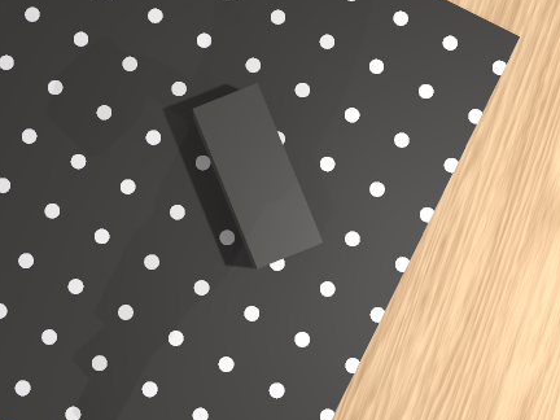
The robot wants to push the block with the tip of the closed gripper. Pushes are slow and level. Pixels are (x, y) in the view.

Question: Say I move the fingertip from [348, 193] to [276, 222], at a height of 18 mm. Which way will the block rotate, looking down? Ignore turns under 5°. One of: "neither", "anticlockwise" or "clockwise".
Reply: clockwise
